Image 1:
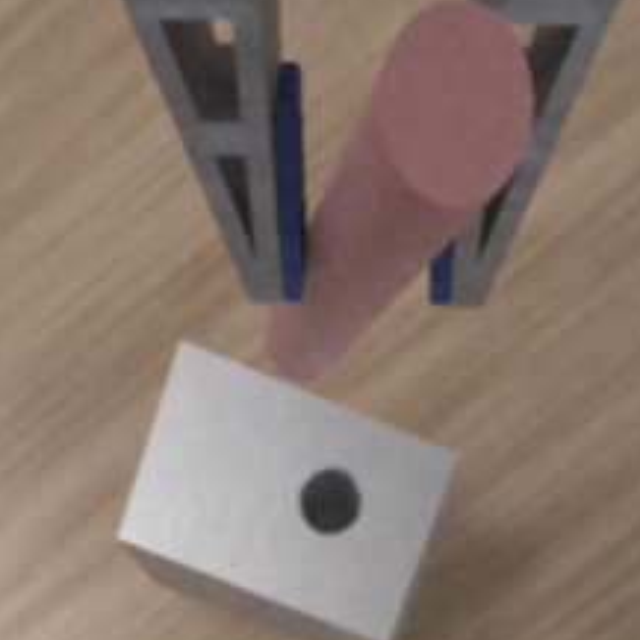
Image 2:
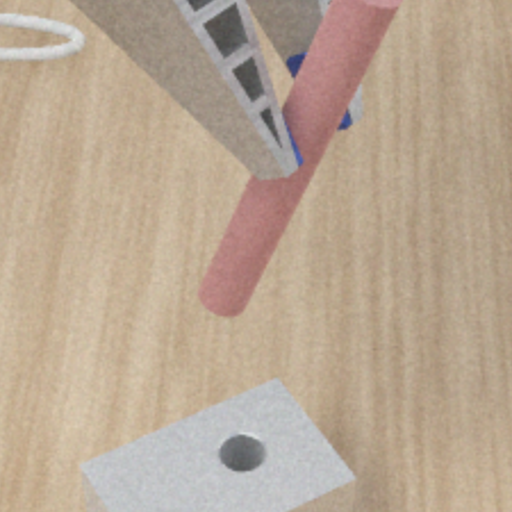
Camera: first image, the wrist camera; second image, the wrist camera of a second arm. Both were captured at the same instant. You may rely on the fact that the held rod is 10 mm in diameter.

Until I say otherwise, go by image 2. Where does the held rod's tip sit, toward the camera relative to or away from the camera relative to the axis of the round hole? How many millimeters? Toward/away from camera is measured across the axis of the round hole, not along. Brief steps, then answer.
Image 2: tip at (222, 297), round hole at (242, 451)
Image 1: tip at (302, 336), round hole at (330, 500)
Let g be the gap along the axis, d the offset away from image 2's camera, and s the offset to the right in image 2
s ≈ -4.2 mm
In image 2 it looks 30.3 mm out along the axis: 0.61 g + 0.79 d + 0.01 s = 30.3
In image 1 it looks -0.8 mm across the axis (right is positive): 0.85 d + 0.52 s = -0.8
Solving: g = 47.6 mm, d = 1.6 mm
Answer: 1.6 mm away
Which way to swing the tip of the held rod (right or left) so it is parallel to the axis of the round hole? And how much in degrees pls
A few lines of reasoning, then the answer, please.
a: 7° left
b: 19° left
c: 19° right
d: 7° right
Tip at (222, 297)
50 mm back along its center line: (316, 104)
If it were straight, that would be at (220, 88)
The difference has a component of 96.3 px right
At about 5.94 px/mm, that's 96.3 / 5.94 = 16.2 mm
Its top leans asin(16.2 / 50) = 19° that way, so its tip points left
Answer: c
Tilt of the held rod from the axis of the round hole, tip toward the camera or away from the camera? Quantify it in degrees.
1° away
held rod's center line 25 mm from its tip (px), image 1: (333, 290)
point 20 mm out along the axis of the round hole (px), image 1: (324, 456)
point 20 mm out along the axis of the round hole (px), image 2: (242, 394)
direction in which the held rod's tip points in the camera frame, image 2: [-0.35, 0.57, 0.74]
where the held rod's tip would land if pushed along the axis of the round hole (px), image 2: (223, 446)
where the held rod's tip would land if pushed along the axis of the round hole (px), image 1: (321, 474)
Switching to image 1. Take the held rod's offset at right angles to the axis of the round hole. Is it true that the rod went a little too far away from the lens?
Yes
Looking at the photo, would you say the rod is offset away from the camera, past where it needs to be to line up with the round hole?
Yes
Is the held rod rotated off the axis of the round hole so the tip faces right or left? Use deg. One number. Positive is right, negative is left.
-9
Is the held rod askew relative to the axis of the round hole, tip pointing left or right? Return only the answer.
left
